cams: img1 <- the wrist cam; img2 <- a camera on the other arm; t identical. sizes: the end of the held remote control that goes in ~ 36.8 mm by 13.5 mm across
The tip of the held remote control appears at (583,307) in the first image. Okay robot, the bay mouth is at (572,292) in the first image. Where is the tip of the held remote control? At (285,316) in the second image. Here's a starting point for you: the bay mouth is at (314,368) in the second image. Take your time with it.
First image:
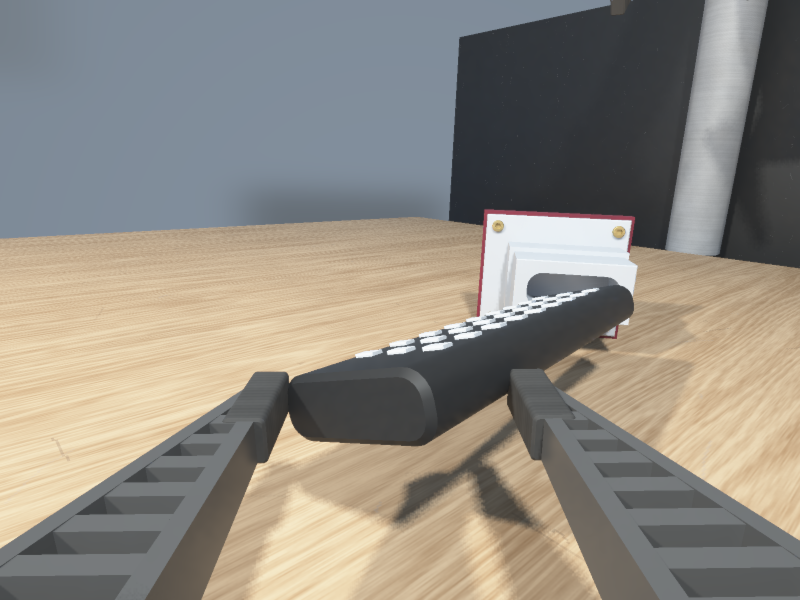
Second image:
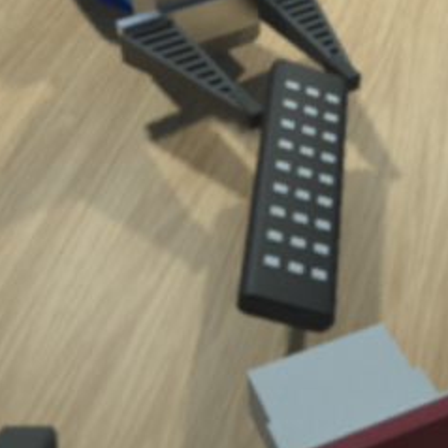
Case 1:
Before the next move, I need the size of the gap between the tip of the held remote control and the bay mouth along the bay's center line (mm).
24.3

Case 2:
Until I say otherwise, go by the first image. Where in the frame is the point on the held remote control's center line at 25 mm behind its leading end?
(560,317)

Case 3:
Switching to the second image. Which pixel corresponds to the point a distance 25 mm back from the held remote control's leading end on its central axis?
(290,262)

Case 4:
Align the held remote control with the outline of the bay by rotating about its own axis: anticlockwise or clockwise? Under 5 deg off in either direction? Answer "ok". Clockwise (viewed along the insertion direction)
Clockwise

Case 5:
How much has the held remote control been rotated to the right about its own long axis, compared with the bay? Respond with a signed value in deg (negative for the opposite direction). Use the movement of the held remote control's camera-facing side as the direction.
18

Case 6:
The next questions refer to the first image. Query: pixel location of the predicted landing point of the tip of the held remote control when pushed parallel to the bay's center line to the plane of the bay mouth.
(572,292)

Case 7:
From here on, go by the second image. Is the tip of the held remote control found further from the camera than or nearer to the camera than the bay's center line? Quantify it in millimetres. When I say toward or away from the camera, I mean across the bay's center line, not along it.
0.1 mm further

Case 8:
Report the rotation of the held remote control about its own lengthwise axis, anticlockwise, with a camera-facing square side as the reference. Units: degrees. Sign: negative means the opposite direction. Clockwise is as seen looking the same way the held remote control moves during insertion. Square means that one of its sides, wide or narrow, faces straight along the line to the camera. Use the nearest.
16

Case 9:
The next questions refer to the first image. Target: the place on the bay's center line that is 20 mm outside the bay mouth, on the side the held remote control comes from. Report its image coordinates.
(581,304)

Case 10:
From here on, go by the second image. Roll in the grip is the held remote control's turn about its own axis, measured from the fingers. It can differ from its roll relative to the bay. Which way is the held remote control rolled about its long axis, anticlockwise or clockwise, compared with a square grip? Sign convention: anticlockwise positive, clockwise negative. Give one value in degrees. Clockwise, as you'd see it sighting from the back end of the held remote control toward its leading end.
13

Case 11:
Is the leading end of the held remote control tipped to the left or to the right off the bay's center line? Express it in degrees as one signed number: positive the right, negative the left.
-28

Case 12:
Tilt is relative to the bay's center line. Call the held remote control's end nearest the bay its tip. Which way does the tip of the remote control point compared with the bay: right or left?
Left

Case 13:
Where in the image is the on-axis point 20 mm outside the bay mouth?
(290,325)

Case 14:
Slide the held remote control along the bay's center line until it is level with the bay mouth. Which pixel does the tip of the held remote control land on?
(314,368)

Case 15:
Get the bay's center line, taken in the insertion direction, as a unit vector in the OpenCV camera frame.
[0.40, 0.73, -0.56]
